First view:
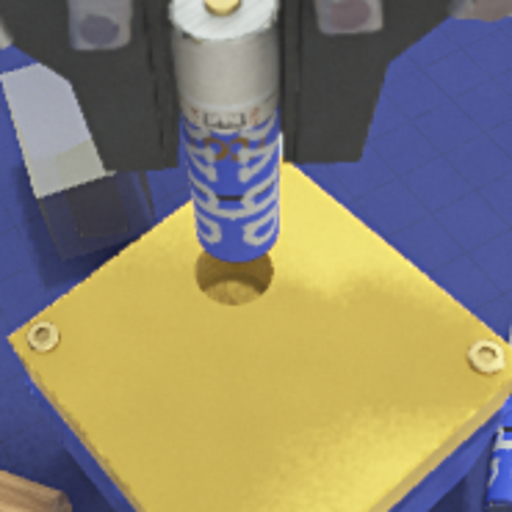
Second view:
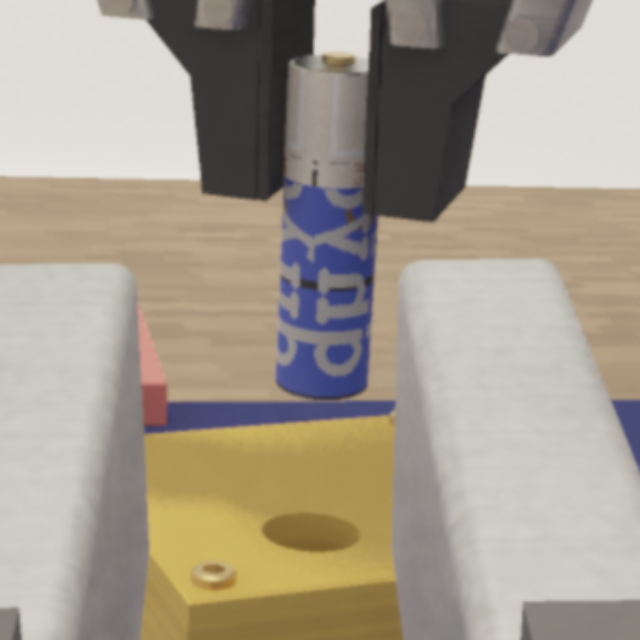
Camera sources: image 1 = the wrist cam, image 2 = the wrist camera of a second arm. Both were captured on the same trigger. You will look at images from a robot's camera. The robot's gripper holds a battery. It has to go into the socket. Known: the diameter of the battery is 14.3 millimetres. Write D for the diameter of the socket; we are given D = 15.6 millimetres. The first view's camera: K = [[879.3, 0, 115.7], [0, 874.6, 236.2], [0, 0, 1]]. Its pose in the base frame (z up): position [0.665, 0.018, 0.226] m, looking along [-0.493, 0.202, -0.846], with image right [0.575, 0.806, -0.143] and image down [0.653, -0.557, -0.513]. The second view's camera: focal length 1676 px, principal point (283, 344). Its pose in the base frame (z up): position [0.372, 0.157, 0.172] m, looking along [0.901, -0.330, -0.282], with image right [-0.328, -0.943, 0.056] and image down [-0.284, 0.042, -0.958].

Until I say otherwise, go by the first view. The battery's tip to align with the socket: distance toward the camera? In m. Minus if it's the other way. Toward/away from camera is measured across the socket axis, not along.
-0.005
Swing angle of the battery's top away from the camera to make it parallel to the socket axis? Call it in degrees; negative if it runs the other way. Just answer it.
-4
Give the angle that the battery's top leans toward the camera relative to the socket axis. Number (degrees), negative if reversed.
-4
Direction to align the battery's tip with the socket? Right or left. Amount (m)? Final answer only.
0.001 m left
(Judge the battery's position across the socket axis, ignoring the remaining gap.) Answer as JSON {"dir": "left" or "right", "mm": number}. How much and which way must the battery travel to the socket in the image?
{"dir": "left", "mm": 1}
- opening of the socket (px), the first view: (233, 270)
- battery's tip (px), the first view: (237, 230)
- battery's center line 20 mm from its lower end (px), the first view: (232, 156)
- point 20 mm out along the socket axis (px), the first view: (230, 217)
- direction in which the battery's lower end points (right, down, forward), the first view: [0.15, 0.57, 0.80]
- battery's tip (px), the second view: (321, 384)
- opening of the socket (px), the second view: (311, 532)
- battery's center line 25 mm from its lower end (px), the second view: (329, 229)
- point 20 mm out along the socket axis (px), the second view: (319, 410)
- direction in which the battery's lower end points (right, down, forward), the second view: [-0.04, 0.94, 0.35]
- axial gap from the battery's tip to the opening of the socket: 0.023 m
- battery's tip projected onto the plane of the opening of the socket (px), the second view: (312, 520)
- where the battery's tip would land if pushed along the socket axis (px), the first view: (240, 290)
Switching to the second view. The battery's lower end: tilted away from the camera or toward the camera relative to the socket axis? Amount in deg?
4° away
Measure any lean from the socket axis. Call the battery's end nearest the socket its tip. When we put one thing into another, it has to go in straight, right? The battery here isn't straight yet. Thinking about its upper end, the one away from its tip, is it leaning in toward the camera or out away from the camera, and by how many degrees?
In toward the camera, 4 degrees.
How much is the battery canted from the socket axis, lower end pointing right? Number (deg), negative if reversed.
1
